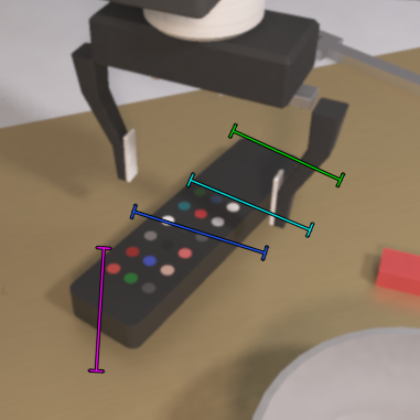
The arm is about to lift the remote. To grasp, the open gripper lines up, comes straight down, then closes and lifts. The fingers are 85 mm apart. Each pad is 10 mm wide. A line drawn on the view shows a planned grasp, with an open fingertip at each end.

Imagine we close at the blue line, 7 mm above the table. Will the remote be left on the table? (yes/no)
no
